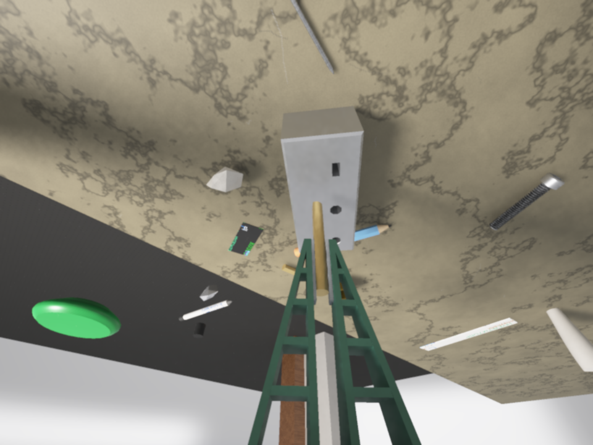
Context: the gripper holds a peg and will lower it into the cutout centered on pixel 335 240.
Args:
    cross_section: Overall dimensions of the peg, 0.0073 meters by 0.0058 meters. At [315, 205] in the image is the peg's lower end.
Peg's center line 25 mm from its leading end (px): [317, 239]
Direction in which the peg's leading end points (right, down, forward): [0.01, -0.76, 0.65]
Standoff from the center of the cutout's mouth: 13.1 mm
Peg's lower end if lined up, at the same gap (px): [337, 254]
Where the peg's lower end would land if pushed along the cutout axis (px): [314, 191]
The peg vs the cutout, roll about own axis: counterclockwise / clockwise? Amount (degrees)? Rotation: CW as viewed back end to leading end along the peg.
Can't tell exactly from this view: probably between 22° clockwise and 16° counterclockwise. I'd look again from closer, or from another side.
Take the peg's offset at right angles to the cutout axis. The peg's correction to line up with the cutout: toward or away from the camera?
Away
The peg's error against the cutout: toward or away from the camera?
Toward
